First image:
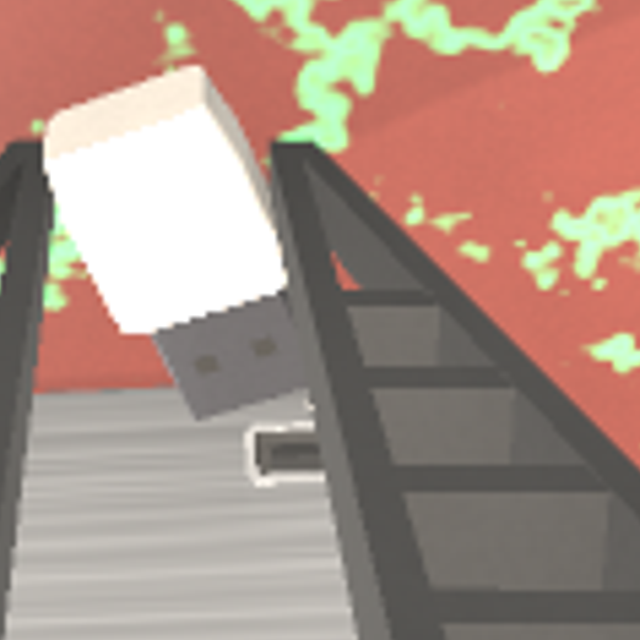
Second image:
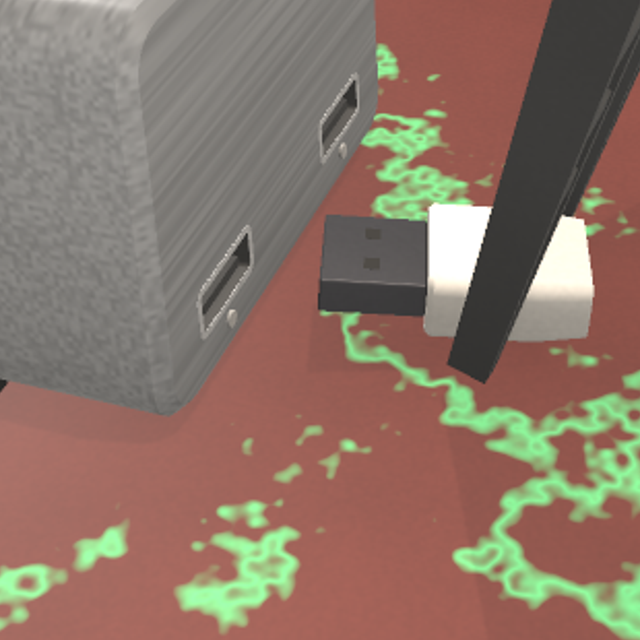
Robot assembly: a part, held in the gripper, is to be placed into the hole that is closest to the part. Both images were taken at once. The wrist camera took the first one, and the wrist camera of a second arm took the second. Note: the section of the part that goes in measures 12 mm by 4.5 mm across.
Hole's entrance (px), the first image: (323, 450)
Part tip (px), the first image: (257, 386)
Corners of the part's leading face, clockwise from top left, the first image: (194, 388), (320, 350), (324, 385), (194, 424)
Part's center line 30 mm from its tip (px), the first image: (123, 114)
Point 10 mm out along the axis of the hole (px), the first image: (321, 372)
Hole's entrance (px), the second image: (226, 281)
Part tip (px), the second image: (321, 261)
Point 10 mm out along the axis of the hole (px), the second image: (308, 297)
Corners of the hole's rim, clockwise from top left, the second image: (247, 231), (250, 265), (204, 333), (200, 297)
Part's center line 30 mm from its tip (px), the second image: (582, 277)
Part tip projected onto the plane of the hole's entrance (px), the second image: (246, 247)
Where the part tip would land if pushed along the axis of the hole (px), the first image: (261, 458)
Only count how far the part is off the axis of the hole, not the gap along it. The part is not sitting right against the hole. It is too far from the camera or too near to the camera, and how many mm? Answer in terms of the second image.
Too far from the camera, by 3.9 mm.
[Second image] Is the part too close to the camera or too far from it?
Too far
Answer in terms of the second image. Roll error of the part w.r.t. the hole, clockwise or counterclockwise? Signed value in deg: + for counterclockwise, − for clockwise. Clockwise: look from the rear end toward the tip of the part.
0.0
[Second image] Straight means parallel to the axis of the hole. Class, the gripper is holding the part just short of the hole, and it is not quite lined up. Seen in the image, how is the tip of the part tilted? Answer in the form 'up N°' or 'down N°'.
down 7.2°
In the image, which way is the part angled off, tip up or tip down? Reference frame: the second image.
Tip down
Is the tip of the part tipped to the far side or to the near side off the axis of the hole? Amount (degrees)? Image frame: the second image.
Near side, 18.2 degrees
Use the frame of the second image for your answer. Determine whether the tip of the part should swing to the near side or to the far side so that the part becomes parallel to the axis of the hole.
Far side
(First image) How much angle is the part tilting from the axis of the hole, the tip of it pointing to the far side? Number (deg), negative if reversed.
-5.3
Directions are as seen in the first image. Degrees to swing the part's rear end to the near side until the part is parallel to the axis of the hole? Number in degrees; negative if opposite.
5.3
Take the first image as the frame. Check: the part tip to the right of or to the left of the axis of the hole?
Left
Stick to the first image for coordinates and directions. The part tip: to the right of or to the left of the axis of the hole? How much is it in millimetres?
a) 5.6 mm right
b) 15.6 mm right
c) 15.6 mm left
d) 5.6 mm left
d
